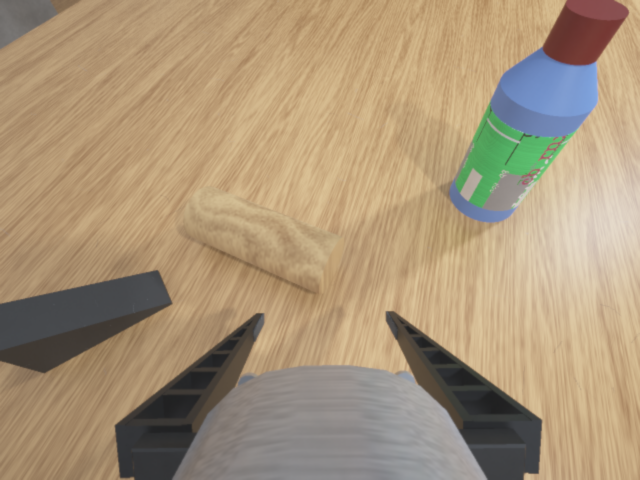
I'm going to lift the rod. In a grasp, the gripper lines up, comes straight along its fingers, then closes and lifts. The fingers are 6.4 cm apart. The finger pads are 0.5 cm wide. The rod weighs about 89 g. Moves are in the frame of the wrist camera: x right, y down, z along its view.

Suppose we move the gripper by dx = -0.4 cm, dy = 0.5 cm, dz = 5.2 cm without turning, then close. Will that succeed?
No

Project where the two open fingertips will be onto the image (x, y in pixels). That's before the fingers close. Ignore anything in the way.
[271, 306] and [364, 304]

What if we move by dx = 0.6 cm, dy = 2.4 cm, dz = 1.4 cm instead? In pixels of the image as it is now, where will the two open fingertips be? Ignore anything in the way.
[279, 354] and [391, 352]

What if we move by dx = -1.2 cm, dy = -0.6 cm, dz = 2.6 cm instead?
[252, 297] and [357, 296]

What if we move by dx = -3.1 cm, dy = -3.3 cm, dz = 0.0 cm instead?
[206, 254] and [326, 252]

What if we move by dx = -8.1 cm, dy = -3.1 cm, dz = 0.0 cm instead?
[110, 259] and [231, 257]
